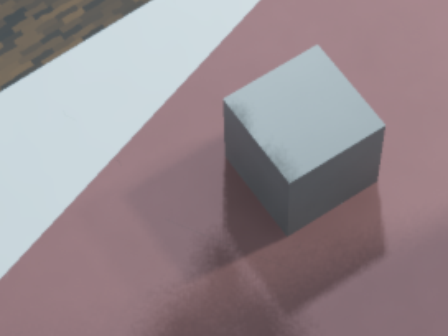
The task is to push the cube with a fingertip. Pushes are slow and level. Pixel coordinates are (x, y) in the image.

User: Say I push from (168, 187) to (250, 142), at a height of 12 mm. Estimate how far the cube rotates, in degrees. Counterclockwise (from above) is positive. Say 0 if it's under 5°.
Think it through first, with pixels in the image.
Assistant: In the image, it goes mostly right.
The center of mass is at (302, 141). Projected to the push's height, it's at (301, 158).
The push's line passes above the center of mass.
Pushing right, above the center of mass, turns it clockwise.
Answer: -36
